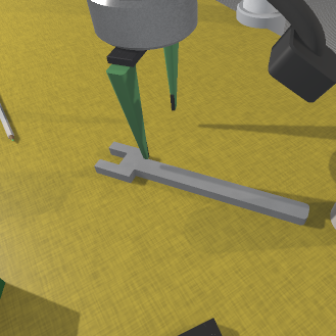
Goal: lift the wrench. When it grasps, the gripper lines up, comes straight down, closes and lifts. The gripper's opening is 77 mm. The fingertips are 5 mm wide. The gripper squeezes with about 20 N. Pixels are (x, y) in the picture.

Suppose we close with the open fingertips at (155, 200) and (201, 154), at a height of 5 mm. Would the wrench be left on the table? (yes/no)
no
